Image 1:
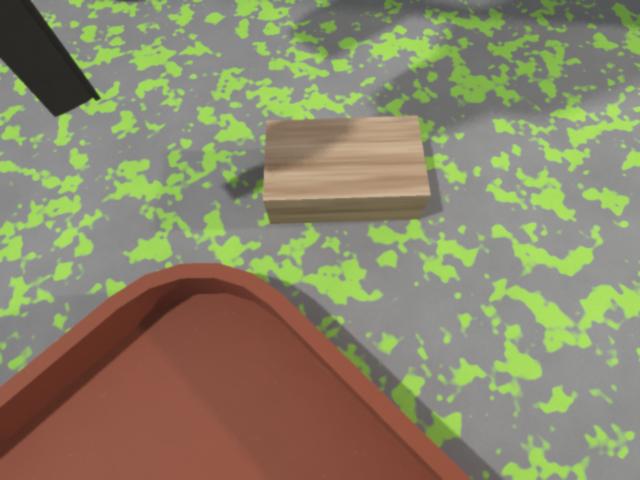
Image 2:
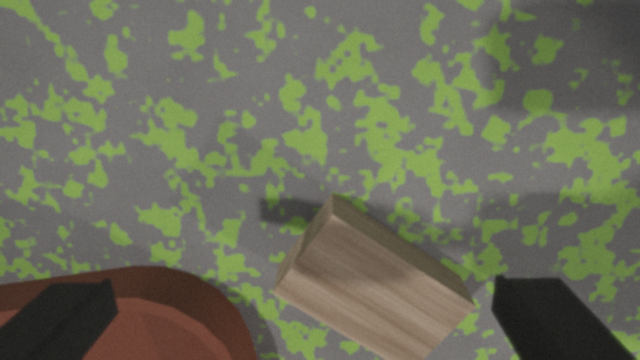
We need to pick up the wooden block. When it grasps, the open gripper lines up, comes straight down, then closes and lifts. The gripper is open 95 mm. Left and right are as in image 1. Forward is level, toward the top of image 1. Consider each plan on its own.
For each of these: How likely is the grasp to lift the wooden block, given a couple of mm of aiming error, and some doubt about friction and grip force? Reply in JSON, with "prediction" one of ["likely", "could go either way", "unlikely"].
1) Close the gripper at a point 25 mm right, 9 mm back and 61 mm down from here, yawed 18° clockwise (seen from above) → {"prediction": "unlikely"}
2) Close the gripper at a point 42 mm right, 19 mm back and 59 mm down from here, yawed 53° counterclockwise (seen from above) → {"prediction": "likely"}
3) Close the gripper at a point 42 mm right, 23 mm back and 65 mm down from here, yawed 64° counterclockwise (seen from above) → {"prediction": "likely"}
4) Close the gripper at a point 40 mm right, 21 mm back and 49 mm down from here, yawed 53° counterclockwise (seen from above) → {"prediction": "unlikely"}
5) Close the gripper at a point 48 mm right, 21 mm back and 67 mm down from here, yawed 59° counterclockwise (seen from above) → {"prediction": "likely"}
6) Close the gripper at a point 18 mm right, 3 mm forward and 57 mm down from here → {"prediction": "unlikely"}
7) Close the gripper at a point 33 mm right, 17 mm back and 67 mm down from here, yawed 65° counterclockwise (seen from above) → {"prediction": "likely"}
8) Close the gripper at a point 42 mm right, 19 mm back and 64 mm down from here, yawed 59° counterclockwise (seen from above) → {"prediction": "likely"}
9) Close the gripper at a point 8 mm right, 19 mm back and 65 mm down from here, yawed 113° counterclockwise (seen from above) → {"prediction": "unlikely"}
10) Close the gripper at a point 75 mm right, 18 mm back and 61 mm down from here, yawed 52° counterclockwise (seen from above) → {"prediction": "likely"}
